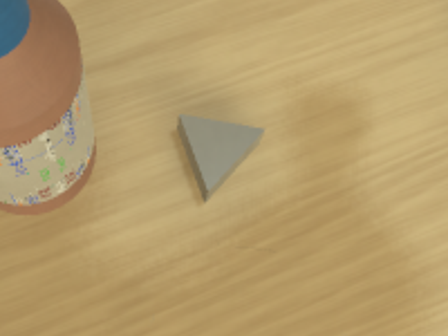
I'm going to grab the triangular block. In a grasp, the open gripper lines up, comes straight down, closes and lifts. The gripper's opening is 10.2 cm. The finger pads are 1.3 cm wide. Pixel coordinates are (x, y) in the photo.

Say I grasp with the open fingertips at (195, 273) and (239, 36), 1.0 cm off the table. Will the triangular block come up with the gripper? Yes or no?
Yes
